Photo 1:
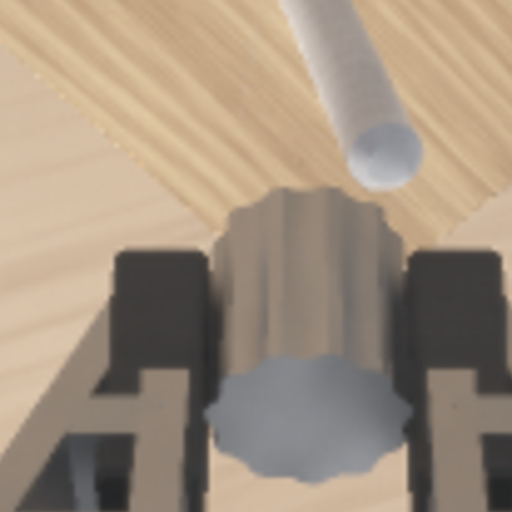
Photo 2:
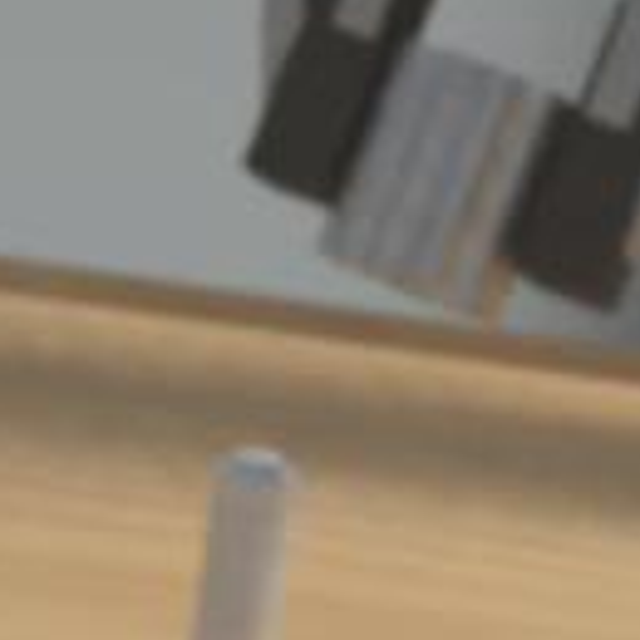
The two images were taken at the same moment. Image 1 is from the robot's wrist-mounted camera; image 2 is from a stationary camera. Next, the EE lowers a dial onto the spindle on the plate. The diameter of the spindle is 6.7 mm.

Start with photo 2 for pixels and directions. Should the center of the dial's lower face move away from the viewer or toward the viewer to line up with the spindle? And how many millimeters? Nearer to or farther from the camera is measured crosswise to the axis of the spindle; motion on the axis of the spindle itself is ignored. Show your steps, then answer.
Photo 2: leading end at (405, 289), spindle at (258, 456)
Photo 1: leading end at (308, 253), spindle at (389, 164)
Let g be the gap along the axis, d the offset away from photo 2's camera, and s the offset to the right in photo 2
s ≈ 9.2 mm
In photo 2 it looks 14.1 mm out along the axis: 0.98 g + 0.22 d = 14.1
In photo 1 it looks 3.8 mm out along the axis: 0.52 g + 0.84 d - 0.12 s = 3.8
Solving: g = 15.2 mm, d = -3.6 mm
Answer: away, 3.6 mm

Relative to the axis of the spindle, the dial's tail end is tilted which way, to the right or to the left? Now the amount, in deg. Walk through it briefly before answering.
Leading end at (405, 289)
10 mm back along its center line: (455, 165)
If it were straight, that would be at (426, 158)
The difference has a component of 30.6 px to the right
At about 13.39 px/mm, that's 30.6 / 13.39 = 2.3 mm
Its tail end leans asin(2.3 / 10) = 13° that way, so its leading end points to the left
Answer: right, 13°

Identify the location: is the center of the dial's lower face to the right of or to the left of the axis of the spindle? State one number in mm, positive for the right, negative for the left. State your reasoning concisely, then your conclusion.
Leading end at (405, 289), spindle at (258, 456)
Gap along the axis ≈ 15.3 mm
Pushed straight on, it lands at (375, 484)
Its miss has a component of 119.2 px to the right
Scale that way ≈ 12.91 px/mm
Offset = 119.2 / 12.91 = 9.2 mm
Answer: 9.2

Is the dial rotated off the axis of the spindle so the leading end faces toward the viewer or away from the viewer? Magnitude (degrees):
toward, 11°
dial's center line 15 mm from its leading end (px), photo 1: (308, 398)
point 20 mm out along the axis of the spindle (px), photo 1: (444, 287)
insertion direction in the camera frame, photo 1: [-0.18, -0.57, 0.80]
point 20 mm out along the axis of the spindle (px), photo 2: (295, 204)
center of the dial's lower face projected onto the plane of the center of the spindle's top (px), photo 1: (276, 161)

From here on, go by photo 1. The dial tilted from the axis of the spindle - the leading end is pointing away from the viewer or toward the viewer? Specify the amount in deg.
toward, 10°
